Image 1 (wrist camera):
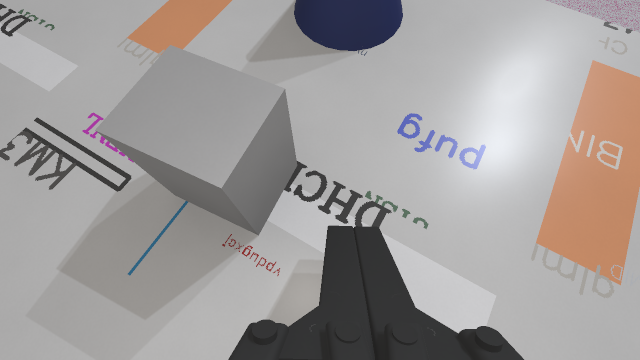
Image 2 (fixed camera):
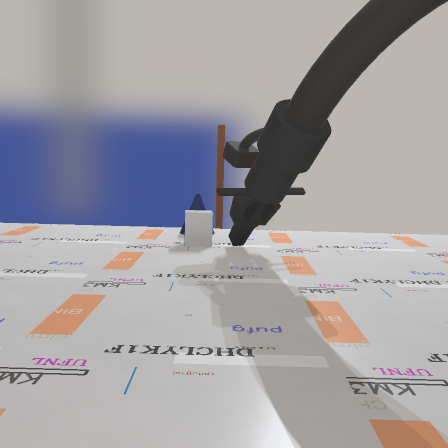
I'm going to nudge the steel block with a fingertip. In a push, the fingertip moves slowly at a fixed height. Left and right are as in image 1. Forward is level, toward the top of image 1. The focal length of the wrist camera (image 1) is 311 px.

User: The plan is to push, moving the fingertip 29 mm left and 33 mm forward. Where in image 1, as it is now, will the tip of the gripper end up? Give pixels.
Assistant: (273, 166)

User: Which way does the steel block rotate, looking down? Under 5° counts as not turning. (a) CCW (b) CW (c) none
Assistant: a

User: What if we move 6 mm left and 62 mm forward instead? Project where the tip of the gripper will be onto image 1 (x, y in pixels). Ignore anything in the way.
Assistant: (330, 103)
